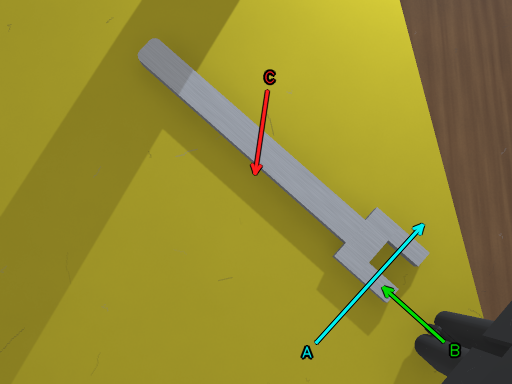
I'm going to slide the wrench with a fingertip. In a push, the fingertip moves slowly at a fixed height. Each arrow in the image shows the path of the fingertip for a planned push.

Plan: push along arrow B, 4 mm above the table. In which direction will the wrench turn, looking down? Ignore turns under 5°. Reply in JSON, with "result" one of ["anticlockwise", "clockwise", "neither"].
{"result": "neither"}
